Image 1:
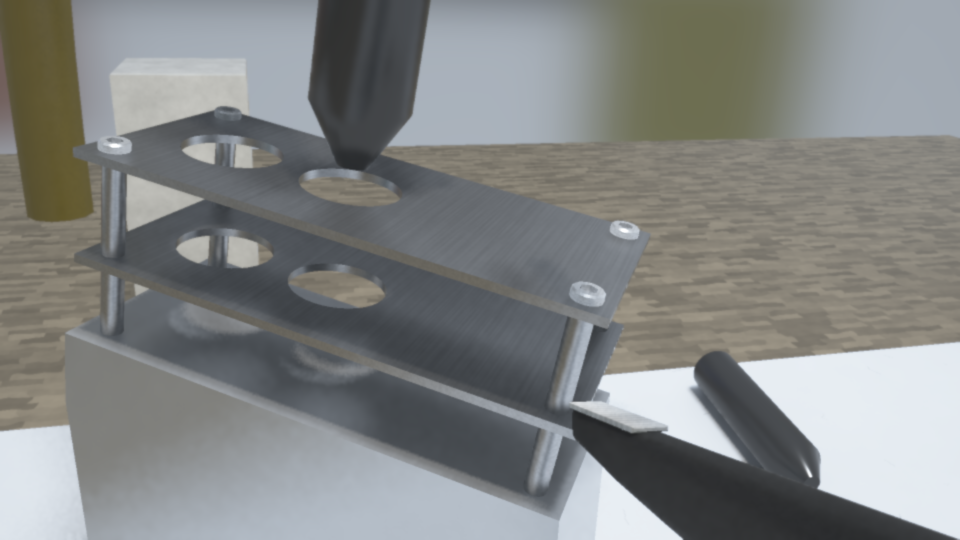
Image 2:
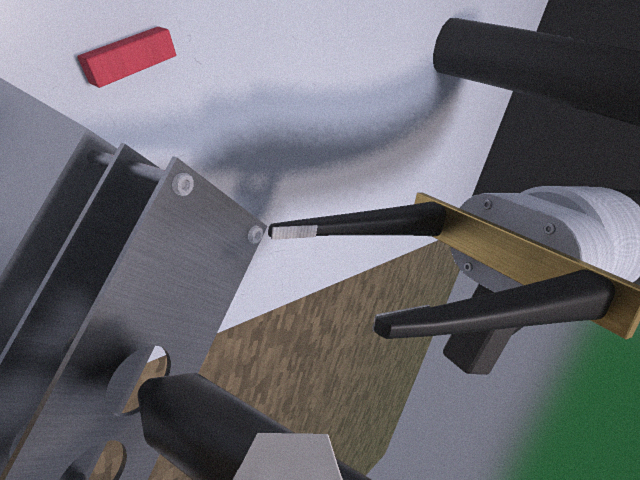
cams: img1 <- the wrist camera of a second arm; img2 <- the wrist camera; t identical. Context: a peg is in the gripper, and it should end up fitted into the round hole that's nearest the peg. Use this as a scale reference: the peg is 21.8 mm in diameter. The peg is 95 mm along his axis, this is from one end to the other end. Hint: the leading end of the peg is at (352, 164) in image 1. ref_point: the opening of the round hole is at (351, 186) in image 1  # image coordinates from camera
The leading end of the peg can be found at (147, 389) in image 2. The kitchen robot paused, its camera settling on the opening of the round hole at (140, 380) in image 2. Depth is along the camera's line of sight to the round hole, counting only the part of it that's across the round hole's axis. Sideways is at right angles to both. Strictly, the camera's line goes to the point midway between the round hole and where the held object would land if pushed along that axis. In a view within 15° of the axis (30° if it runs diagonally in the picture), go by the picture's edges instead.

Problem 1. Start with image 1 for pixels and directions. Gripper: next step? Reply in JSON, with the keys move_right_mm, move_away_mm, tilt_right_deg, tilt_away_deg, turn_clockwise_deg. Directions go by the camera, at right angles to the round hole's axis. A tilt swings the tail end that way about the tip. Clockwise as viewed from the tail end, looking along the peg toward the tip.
{"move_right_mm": 0.3, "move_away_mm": -0.8, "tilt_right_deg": 0, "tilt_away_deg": 0, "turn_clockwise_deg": 0}
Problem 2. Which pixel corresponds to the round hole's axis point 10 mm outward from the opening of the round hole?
(357, 142)
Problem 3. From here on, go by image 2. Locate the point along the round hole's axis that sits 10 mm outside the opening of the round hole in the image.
(162, 395)
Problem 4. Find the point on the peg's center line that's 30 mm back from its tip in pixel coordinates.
(220, 439)
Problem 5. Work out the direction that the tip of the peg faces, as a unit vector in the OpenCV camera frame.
[-0.83, -0.27, 0.49]
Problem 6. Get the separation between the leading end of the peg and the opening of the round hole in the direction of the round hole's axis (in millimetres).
4.7 mm
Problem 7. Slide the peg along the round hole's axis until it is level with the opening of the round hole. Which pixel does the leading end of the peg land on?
(138, 382)
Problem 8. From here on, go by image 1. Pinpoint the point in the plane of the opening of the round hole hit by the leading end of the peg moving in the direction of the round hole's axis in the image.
(349, 185)
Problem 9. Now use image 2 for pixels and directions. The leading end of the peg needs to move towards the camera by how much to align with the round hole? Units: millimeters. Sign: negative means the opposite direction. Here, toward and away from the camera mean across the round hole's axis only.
-0.4
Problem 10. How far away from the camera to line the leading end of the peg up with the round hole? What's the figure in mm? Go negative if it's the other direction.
0.4
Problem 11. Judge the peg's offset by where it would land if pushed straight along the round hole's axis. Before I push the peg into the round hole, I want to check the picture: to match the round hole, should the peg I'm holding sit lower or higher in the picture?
higher
